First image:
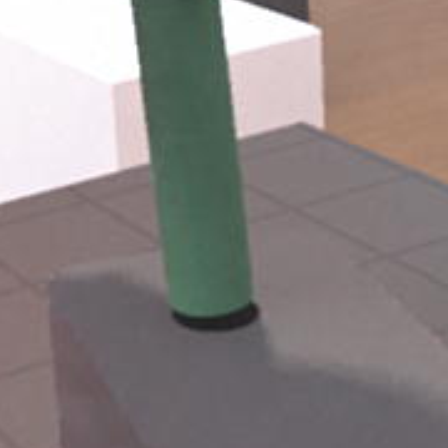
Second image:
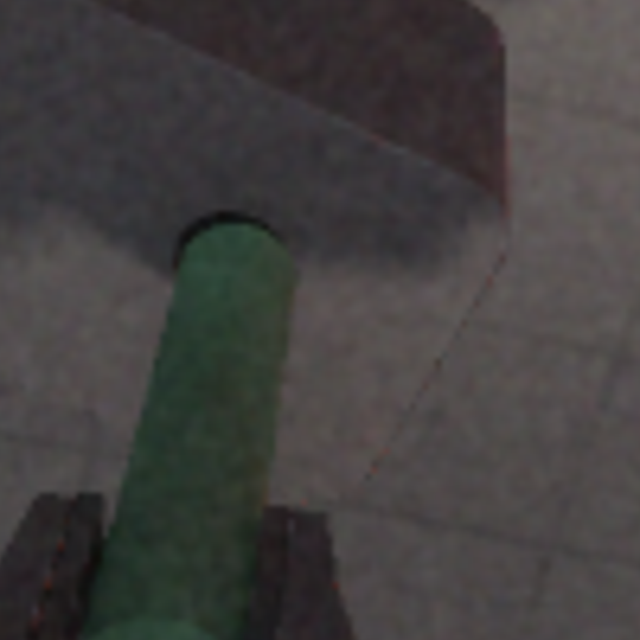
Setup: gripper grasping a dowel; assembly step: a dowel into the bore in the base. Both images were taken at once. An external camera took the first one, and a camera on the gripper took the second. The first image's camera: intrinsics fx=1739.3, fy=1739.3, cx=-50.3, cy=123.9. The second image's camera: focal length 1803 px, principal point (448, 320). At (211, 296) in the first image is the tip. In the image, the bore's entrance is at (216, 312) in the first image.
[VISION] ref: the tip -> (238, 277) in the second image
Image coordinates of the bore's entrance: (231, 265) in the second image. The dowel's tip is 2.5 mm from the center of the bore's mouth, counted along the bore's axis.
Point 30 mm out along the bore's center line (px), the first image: (205, 130)
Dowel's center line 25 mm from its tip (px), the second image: (215, 388)
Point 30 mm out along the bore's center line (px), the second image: (196, 412)
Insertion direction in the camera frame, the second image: [0.01, -0.51, 0.86]
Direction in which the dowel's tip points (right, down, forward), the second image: [-0.01, -0.47, 0.88]
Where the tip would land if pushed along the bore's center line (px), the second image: (240, 266)
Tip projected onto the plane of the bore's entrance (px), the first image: (211, 310)
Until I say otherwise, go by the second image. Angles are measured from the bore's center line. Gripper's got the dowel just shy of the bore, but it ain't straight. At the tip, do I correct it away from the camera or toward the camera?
Toward
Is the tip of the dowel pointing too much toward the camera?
No
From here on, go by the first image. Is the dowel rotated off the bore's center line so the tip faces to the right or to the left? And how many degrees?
Right, 3 degrees
